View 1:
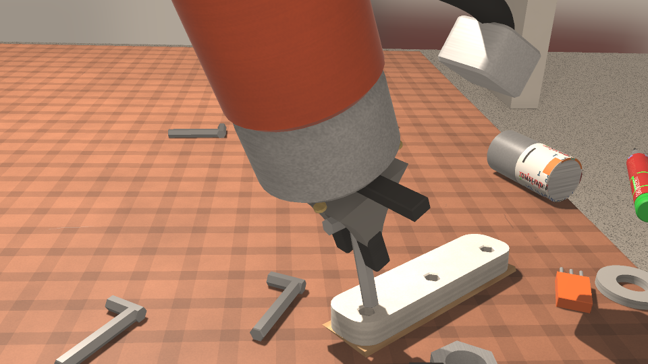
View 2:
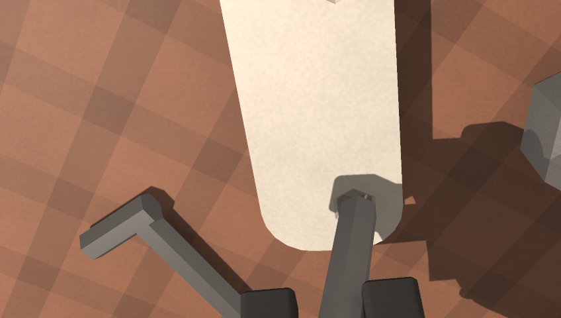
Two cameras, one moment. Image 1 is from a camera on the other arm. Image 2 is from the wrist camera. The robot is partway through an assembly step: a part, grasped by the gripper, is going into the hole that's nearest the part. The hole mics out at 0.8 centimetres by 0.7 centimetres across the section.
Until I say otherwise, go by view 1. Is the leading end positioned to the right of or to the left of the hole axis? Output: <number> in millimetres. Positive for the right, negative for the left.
1.9

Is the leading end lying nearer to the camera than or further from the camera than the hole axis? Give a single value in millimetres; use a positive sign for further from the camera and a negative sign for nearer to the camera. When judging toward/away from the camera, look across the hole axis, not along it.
0.6

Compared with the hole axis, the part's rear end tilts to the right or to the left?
Left

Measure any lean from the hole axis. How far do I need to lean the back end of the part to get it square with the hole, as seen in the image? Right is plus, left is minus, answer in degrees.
9.2°

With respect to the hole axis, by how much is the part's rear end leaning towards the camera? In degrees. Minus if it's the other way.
-2.3

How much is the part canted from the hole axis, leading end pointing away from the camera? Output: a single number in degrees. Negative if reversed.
-2.3
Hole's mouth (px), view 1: (366, 310)
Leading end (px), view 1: (370, 304)
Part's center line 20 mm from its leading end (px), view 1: (363, 265)
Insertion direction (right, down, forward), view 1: [0.02, 0.94, 0.34]
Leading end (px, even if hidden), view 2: (359, 208)
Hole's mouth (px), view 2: (354, 207)
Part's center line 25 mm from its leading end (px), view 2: (342, 309)
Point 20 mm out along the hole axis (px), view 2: (357, 275)
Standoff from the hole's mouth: 2.8 mm
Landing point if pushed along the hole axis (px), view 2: (358, 200)
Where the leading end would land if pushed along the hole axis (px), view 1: (370, 310)
